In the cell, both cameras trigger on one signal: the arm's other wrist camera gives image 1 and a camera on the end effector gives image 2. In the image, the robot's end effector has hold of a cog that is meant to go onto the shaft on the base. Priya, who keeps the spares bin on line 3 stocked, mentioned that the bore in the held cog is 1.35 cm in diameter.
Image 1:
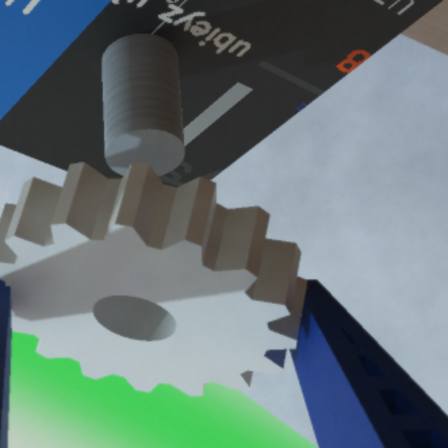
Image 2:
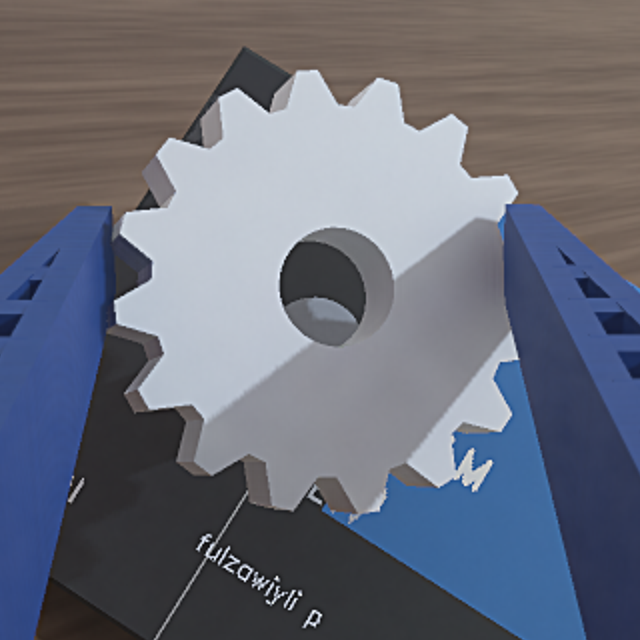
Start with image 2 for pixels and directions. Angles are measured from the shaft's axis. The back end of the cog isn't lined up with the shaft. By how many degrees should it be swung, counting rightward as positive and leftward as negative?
-15°
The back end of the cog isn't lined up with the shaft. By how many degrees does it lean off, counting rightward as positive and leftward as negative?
+15°
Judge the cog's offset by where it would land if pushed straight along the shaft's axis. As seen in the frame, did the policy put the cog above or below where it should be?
Above
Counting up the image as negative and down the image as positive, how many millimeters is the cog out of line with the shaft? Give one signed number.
-5 mm
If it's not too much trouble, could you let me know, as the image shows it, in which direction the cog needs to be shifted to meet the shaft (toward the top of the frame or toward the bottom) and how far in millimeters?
Toward the bottom of the frame, 5 mm
